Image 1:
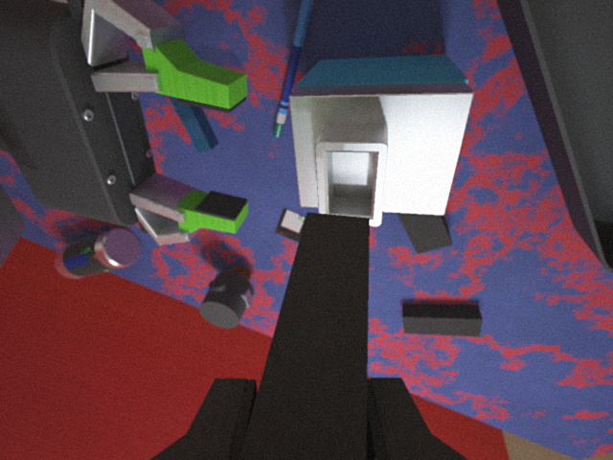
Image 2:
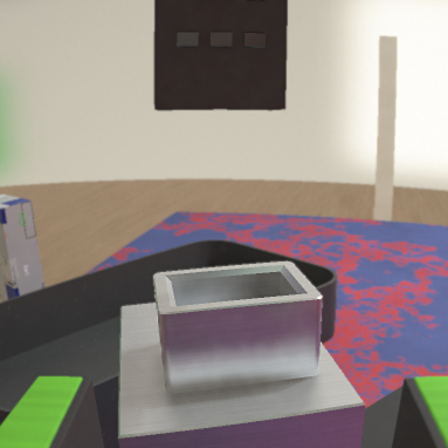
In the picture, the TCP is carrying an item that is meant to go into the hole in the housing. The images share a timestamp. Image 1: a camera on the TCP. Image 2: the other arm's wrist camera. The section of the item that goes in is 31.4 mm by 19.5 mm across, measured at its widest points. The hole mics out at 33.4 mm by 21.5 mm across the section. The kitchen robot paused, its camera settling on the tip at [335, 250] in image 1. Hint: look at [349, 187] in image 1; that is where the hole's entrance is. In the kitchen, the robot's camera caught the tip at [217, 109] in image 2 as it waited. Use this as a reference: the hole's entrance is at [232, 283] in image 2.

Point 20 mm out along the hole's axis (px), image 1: [345, 211]
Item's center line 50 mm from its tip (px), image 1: [313, 407]
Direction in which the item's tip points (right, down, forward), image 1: [0.16, -0.65, 0.75]
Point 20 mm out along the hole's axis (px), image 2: [230, 214]
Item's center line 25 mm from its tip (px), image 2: [218, 15]
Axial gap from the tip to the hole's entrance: 48.2 mm
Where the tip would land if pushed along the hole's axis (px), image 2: [223, 284]
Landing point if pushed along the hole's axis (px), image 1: [349, 182]
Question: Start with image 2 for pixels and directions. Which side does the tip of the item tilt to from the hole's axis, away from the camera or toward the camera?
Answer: Toward
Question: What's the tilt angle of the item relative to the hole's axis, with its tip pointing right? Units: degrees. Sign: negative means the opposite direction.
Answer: -2
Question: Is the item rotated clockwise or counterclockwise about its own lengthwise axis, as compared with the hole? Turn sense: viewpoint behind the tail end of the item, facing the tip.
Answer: Clockwise
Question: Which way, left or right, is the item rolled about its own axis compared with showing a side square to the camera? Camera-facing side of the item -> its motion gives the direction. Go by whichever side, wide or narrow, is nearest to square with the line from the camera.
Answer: Right
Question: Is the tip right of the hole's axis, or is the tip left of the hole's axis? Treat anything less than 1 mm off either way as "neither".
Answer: Left
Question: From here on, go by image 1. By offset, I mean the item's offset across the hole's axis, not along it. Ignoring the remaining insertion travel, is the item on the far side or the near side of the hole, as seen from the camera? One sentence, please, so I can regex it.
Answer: It is on the near side.
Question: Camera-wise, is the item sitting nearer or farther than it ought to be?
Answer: nearer
